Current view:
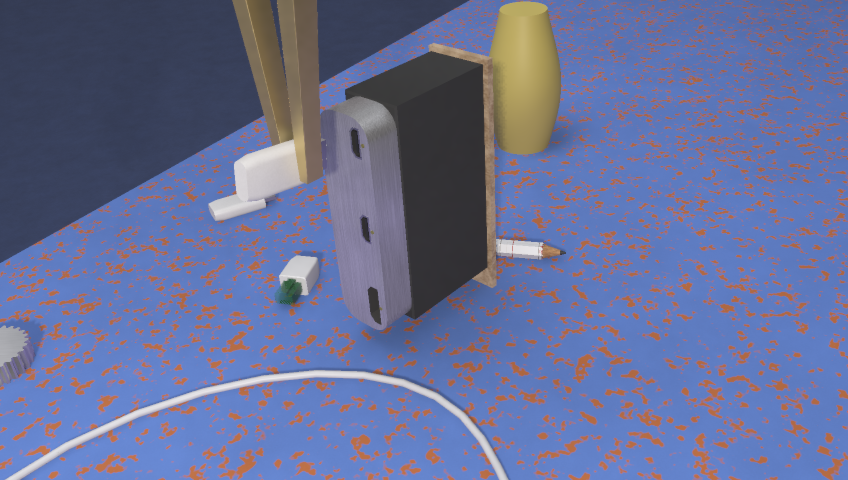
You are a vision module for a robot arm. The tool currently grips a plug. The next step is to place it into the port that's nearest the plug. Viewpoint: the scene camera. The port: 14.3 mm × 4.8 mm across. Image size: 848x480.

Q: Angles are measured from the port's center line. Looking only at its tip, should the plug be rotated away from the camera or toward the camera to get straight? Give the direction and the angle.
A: Toward the camera, 4°
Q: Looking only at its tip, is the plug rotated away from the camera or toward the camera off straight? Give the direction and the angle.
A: Away from the camera, 4°
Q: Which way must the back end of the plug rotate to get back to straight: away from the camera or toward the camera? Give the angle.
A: Away from the camera, 4°
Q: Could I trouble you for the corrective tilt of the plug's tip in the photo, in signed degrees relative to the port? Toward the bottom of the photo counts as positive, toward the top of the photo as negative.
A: -6°
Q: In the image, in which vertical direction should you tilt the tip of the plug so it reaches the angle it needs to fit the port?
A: Up
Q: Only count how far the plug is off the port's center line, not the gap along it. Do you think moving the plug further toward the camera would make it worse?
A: Yes
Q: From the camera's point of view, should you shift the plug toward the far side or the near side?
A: The far side
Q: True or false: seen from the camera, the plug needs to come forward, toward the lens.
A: False
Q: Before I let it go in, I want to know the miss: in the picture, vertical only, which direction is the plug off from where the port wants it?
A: Up
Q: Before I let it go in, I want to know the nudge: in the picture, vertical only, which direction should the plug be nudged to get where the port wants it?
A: Down
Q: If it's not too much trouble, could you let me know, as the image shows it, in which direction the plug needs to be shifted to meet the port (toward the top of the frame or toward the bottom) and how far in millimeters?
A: Toward the bottom of the frame, 2.5 mm
